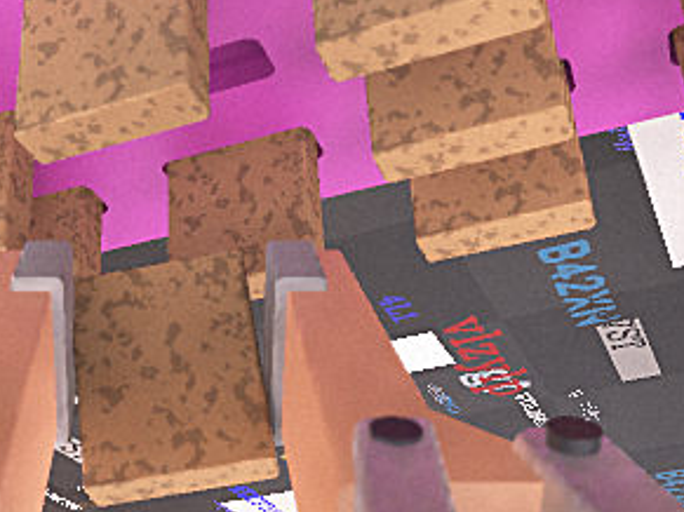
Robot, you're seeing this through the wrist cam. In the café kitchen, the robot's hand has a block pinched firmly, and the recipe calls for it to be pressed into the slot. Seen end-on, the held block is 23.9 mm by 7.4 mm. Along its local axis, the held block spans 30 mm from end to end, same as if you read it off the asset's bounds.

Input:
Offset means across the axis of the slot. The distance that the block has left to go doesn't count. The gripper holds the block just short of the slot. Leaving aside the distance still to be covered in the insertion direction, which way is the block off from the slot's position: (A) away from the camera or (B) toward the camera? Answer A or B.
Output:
A

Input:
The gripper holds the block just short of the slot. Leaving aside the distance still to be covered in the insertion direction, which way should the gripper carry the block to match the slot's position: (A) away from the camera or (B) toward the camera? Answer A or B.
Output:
B

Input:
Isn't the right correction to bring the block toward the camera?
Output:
Yes

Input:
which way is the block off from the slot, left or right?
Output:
left

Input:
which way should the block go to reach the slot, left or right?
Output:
right

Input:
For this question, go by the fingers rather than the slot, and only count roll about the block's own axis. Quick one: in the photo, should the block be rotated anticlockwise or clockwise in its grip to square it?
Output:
It should be rotated clockwise in its grip.

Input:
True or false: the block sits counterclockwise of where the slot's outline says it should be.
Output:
False.

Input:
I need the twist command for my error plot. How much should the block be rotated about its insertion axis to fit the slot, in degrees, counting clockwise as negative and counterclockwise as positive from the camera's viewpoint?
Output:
15°

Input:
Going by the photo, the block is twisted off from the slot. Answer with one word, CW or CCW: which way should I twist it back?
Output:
CCW

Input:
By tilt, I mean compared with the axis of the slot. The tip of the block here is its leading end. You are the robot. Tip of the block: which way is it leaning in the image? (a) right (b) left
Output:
b

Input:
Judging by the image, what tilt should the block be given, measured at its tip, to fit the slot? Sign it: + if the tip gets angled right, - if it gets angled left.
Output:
6°
